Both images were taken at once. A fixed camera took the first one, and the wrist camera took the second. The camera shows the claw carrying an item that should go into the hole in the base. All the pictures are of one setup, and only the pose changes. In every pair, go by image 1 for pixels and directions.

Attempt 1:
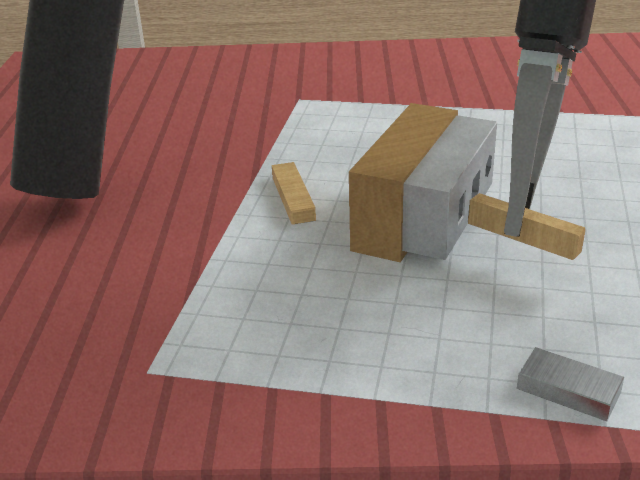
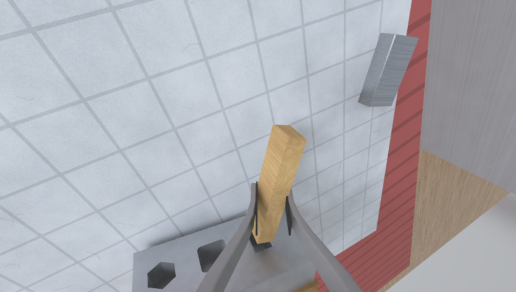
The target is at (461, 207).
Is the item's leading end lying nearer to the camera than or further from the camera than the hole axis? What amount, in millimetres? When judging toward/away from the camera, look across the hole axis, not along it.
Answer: Nearer, 1.1 mm
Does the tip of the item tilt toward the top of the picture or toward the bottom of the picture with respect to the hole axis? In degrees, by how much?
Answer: Up, 7°
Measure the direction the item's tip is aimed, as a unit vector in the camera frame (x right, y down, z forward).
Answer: [-0.78, -0.32, 0.53]

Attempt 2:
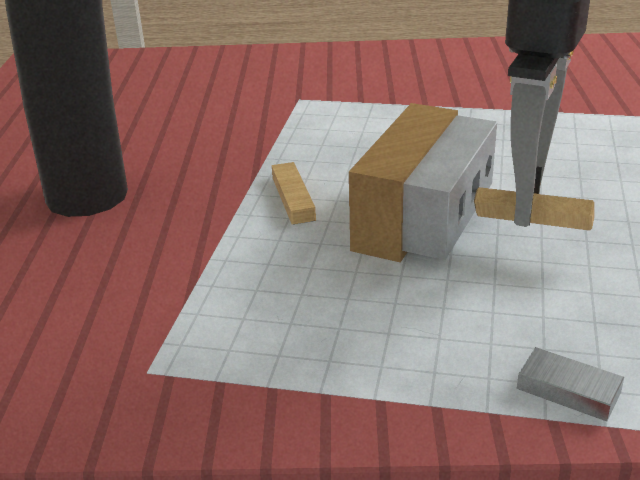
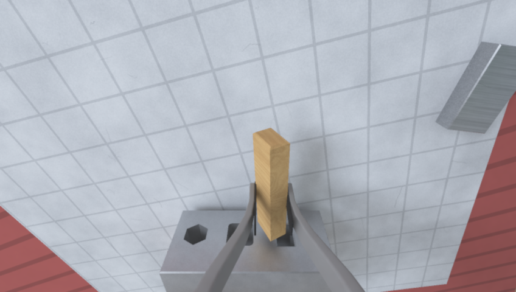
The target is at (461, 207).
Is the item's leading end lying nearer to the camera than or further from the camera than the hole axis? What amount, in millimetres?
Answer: Further, 8.4 mm
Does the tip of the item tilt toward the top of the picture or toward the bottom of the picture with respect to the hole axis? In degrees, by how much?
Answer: Down, 4°
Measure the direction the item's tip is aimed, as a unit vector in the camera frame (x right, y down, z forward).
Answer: [-0.92, -0.14, 0.38]

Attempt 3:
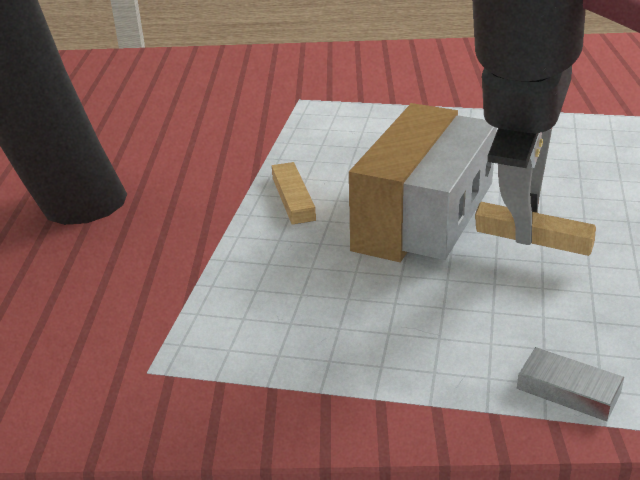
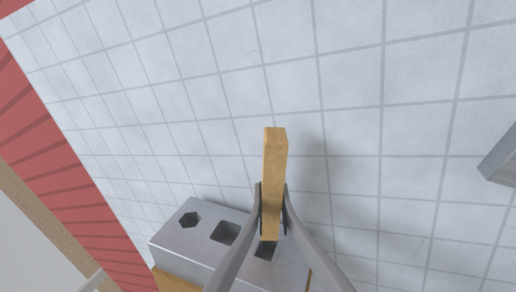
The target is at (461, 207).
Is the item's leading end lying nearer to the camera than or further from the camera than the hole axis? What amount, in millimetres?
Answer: Further, 3.6 mm
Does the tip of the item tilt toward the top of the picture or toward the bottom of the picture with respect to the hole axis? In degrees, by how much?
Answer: Up, 1°
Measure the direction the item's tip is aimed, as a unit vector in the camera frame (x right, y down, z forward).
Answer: [-0.90, -0.22, 0.38]

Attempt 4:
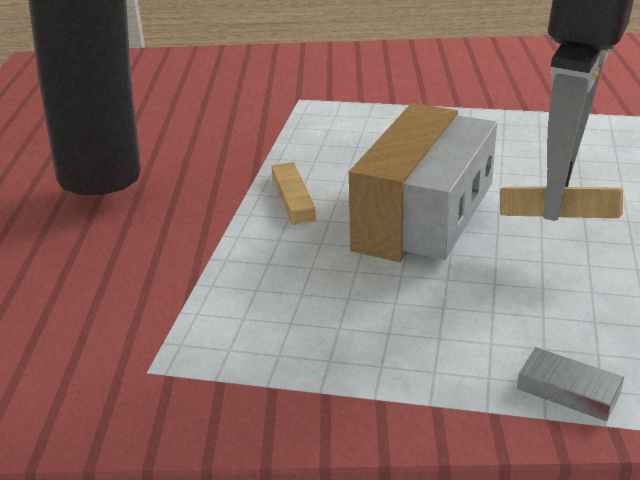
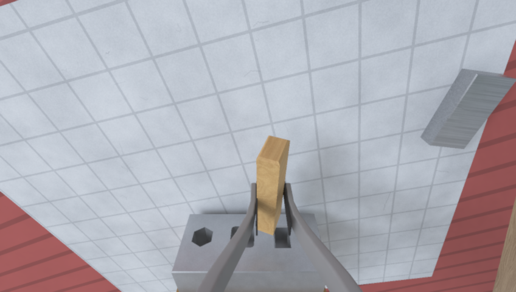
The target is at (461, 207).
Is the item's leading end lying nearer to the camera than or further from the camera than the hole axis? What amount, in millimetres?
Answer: Further, 7.6 mm
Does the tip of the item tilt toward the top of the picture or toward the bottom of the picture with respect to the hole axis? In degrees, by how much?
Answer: Down, 9°
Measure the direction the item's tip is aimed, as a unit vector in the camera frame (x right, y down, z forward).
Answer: [-0.88, -0.04, 0.47]

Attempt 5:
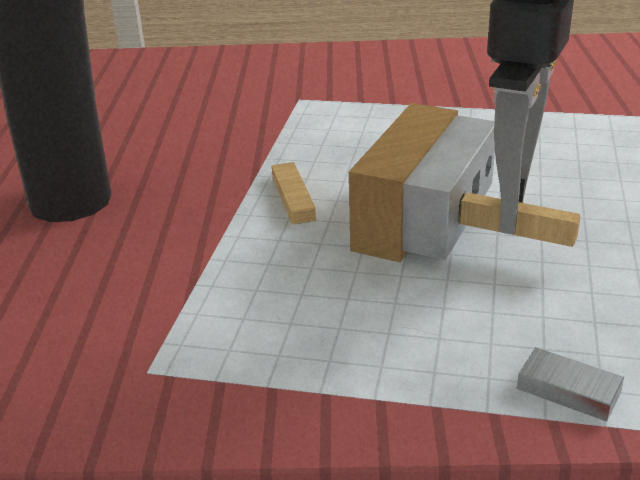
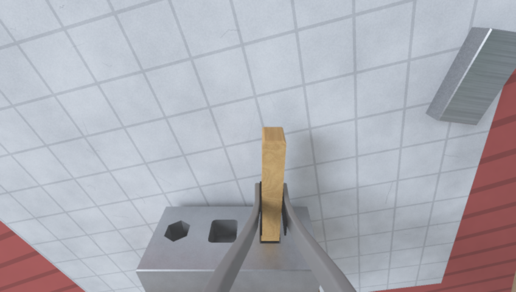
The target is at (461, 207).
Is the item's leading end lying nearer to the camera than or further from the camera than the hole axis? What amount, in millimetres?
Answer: 0.0 mm
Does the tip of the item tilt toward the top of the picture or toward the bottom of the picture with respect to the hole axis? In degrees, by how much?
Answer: 0°
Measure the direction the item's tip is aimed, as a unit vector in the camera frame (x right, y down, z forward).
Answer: [-0.90, -0.21, 0.37]

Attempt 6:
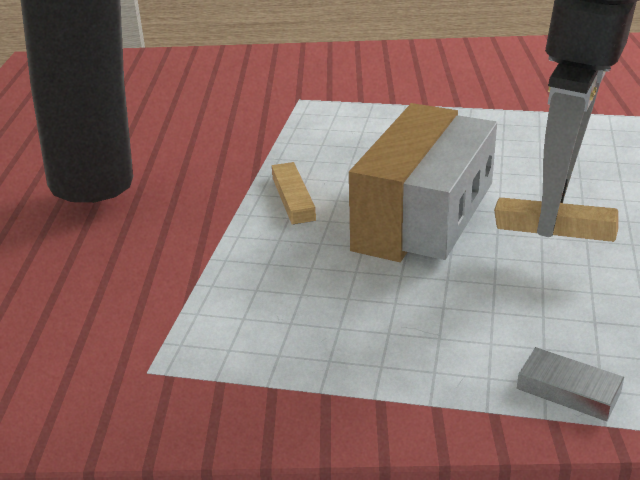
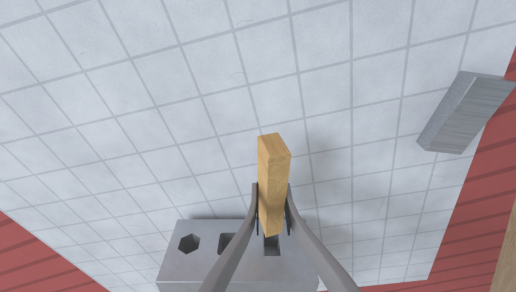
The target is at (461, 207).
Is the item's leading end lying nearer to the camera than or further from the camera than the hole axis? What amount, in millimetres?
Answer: Further, 2.3 mm
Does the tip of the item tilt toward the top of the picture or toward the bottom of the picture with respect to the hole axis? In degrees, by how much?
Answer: Down, 5°
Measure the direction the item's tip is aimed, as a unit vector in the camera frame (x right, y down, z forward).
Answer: [-0.90, -0.12, 0.42]
